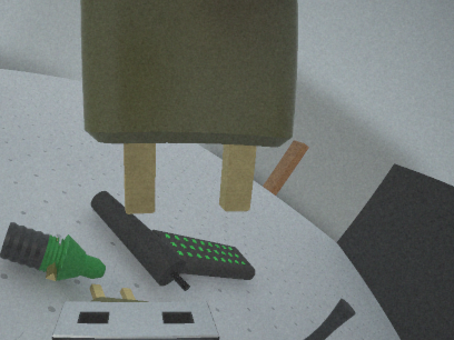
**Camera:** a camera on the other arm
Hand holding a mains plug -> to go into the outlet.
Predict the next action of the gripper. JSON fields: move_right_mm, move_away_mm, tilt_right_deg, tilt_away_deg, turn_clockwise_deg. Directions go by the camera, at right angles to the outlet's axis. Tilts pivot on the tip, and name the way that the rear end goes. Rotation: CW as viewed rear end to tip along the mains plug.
{"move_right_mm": -11.8, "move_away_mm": -0.4, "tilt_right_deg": 0, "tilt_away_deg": 5, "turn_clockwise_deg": 5}
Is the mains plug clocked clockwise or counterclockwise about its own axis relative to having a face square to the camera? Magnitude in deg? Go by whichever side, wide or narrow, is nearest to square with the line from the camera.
Counterclockwise, 14.3 degrees
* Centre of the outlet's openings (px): (135,317)
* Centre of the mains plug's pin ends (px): (188,209)
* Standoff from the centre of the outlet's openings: 28.9 mm
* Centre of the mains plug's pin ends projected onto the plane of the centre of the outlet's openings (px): (181,318)
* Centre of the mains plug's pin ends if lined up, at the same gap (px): (135,208)
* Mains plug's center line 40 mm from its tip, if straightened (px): (192,31)
